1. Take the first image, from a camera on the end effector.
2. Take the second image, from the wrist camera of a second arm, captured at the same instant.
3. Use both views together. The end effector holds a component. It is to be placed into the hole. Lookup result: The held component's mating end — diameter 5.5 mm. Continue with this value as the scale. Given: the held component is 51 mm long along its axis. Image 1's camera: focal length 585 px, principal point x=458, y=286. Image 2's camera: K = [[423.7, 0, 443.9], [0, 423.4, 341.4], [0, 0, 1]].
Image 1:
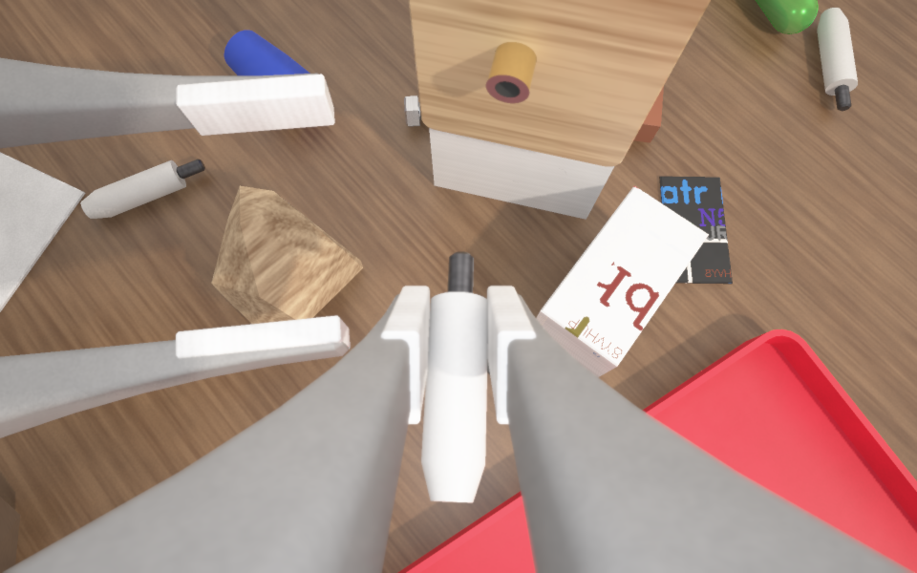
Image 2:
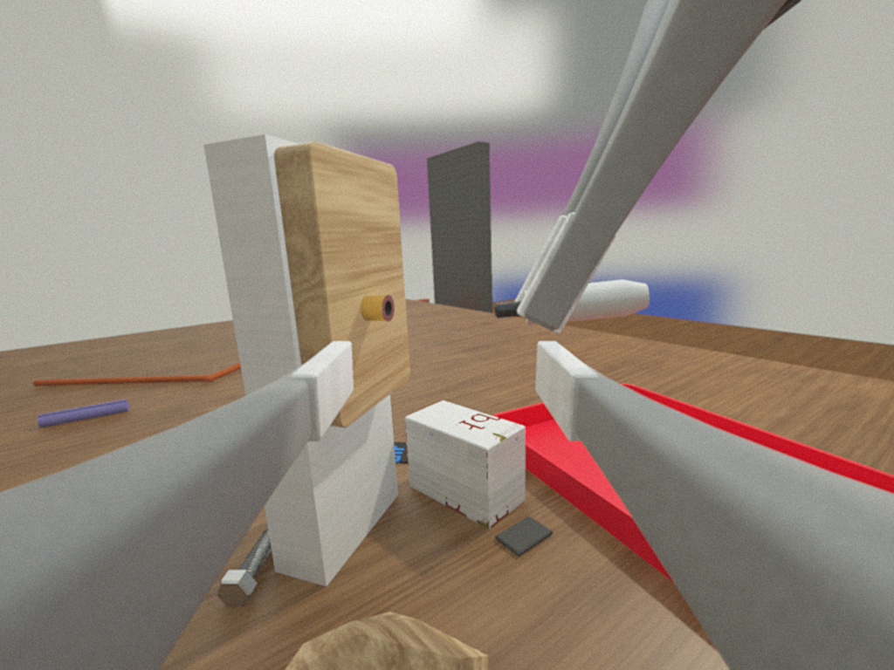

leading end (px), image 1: x=461, y=255
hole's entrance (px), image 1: x=507, y=89
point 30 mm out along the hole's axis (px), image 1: x=479, y=201
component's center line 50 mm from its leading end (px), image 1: x=451, y=496
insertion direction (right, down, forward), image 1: [0.24, -0.93, 0.27]
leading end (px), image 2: x=494, y=311
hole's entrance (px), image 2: x=388, y=308
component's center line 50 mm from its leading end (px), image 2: x=642, y=296
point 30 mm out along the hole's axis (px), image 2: x=460, y=309
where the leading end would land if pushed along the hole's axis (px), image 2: x=387, y=309
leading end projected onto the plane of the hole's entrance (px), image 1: x=503, y=89
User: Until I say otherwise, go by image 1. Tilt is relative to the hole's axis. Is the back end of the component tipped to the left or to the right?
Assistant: right
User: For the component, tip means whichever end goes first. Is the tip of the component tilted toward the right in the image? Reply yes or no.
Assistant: no
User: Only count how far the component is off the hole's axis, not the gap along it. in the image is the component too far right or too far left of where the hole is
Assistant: too far left
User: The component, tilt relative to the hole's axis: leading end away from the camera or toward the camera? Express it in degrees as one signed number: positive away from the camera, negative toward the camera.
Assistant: 6
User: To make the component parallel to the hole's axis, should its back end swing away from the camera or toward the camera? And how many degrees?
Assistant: away, 6°
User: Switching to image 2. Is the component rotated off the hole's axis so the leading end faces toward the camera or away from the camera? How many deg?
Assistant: toward, 11°
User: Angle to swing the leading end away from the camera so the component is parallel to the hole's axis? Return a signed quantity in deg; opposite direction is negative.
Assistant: 11
